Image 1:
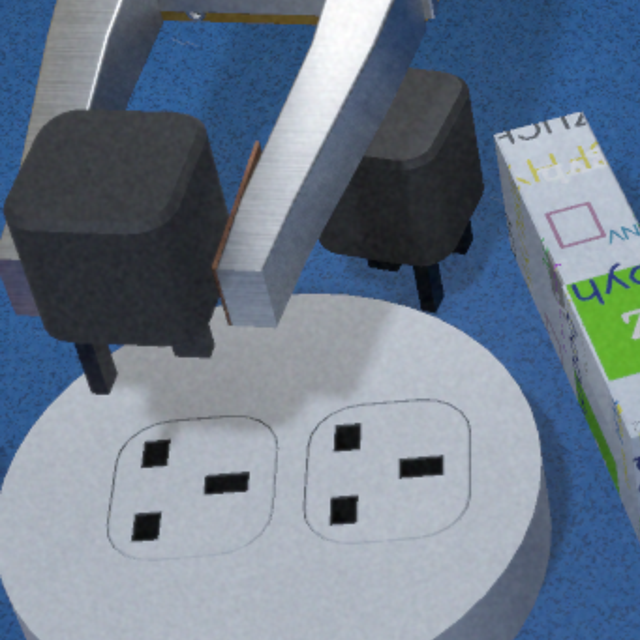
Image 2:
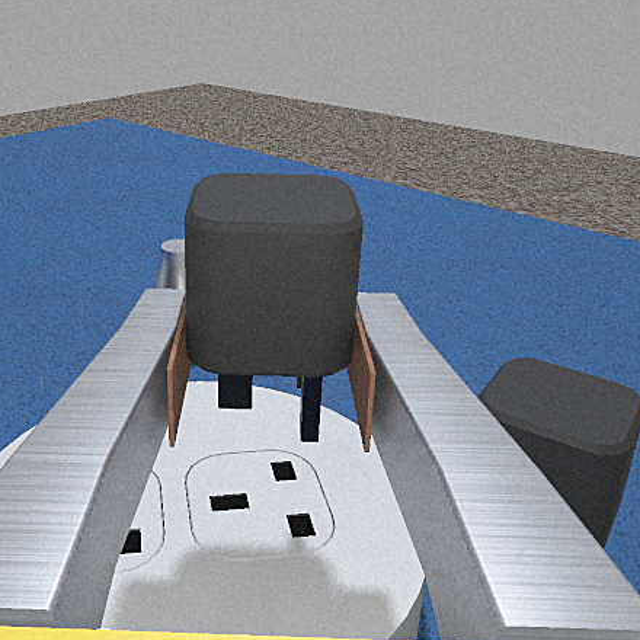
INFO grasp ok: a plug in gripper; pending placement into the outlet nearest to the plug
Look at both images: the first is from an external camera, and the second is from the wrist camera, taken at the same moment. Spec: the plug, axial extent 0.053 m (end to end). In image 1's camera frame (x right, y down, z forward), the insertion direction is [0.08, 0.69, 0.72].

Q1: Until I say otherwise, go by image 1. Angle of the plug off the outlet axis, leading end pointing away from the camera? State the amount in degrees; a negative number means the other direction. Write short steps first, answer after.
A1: If it were straight, the plug would be seen about 47° from end-on
It's seen about 47° from end-on
Its rear end leans 47 - 47 = 0°
Answer: 0
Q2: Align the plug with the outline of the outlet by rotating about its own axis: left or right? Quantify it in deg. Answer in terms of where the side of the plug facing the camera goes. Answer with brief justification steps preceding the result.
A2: Across its leading end, its midline runs from (111,348) to (213,353)
Matched to the outlet, that would run from (109,355) to (215,346)
So it's rolled about 11° left
Answer: Right, 11 deg
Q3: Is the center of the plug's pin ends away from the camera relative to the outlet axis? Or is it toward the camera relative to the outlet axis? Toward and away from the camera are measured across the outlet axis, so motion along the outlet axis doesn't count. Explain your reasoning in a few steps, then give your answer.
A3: Image 1: leading end at (162,351), outlet at (193,486)
Image 2: leading end at (266,406), outlet at (257,499)
Let g be the gap along the axis, d the offset away from image 1's camera, and s the offset to the right in image 1
s ≈ 2.2 mm
In image 1 it looks 29.8 mm out along the axis: 0.7 g + 0.72 d = 29.8
In image 2 it looks 21.5 mm out along the axis: 0.76 g - 0.57 d - 0.3 s = 21.5
Solving: g = 34.8 mm, d = 7.5 mm
Answer: Away
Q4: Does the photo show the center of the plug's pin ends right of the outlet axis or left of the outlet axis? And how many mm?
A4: Right, 2.2 mm
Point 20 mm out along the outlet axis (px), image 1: (174,425)
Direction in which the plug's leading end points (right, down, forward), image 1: [0.08, 0.69, 0.72]
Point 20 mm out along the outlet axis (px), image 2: (258,437)
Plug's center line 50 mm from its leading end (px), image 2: (273,208)
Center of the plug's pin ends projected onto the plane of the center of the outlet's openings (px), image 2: (262,520)
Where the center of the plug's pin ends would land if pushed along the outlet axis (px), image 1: (195,459)
